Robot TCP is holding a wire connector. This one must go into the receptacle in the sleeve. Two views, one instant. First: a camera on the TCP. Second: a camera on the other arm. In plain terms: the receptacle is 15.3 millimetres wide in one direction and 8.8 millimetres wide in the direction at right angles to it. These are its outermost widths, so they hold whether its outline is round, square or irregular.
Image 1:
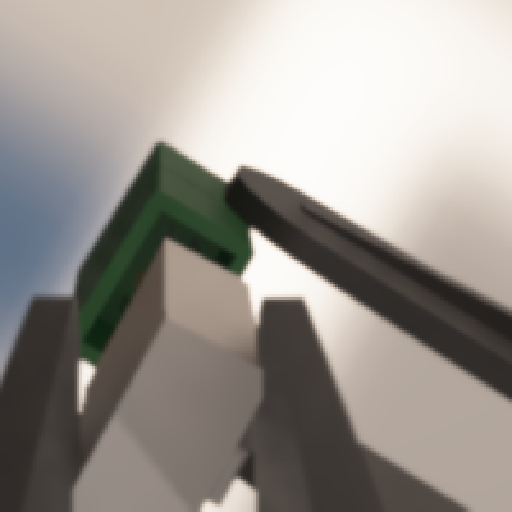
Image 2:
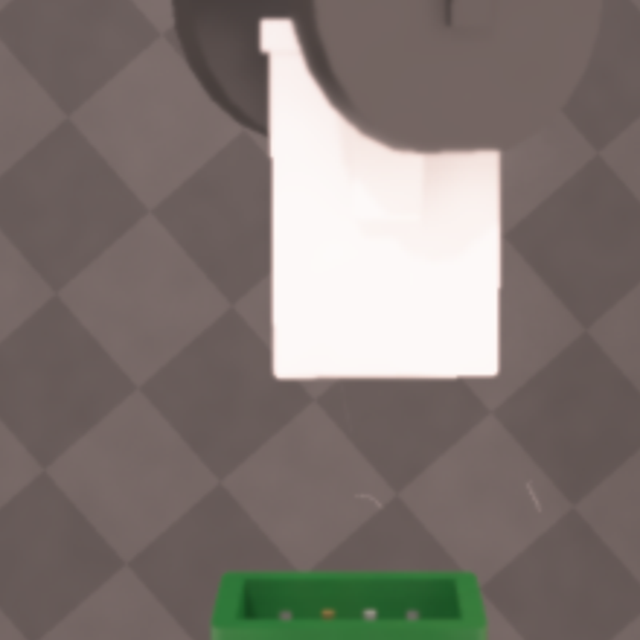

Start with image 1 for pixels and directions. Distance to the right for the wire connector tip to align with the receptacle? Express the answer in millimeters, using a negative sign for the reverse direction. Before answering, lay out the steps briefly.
Tip at x=167, y=333, receptacle at x=159, y=298
Gap along the axis ≈ 16.4 mm
Pushed straight in, it lands at x=168, y=277
Its miss has a component of 8.3 px to the right
Scale that way ≈ 9.99 px/mm
Offset = 8.3 / 9.99 = 0.8 mm
=> -0.8
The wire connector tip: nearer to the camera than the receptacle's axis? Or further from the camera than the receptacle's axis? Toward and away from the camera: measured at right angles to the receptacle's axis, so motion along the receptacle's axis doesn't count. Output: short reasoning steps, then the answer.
Image 1: tip at x=167, y=333, receptacle at x=159, y=298
Image 2: tip at x=381, y=365, receptacle at x=349, y=598
Let g be the gap along the axis, d the offset away from image 1's camera, and s the offset to the right in image 1
s ≈ 0.8 mm
In image 1 it looks 3.0 mm out along the axis: 0.31 g + 0.95 d - 0.01 s = 3.0
In image 2 it looks 15.7 mm out along the axis: 0.95 g - 0.16 d - 0.27 s = 15.7
Solving: g = 16.4 mm, d = -2.2 mm
=> nearer
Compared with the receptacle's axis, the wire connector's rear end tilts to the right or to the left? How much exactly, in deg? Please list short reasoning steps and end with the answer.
Tip at x=167, y=333
20 mm back along its center line: x=166, y=425
If it were straight, that would be at x=166, y=425
The difference has a component of 0.0 px to the right
At about 13.24 px/mm, that's 0.0 / 13.24 = 0.0 mm
Its rear end leans asin(0.0 / 20) = 0° that way
=> 0°
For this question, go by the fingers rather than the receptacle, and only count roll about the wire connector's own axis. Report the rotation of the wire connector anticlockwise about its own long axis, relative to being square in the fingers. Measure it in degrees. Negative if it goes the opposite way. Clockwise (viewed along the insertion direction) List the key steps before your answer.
Across its tip, its midline runs from x=125, y=311 to x=209, y=356
Square in the fingers, that would run from x=119, y=333 to x=215, y=333
So it's rolled about 28° clockwise
=> -28
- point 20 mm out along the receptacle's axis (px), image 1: x=157, y=372
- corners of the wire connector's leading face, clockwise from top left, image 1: x=165, y=237, x=249, y=282, x=169, y=430, x=85, y=385
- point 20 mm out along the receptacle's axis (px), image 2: x=349, y=315
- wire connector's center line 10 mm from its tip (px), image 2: x=382, y=222
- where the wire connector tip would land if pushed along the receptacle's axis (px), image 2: x=381, y=596
